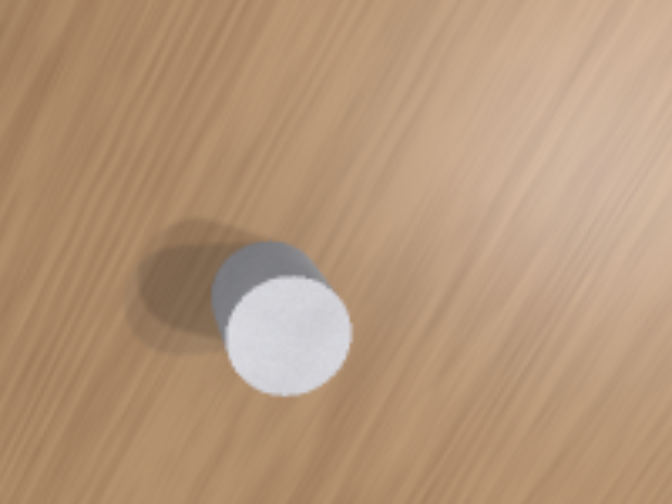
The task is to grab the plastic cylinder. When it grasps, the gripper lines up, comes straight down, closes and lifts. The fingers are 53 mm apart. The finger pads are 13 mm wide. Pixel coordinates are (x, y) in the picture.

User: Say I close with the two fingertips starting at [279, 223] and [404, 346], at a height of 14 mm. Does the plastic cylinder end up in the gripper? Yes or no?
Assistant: No
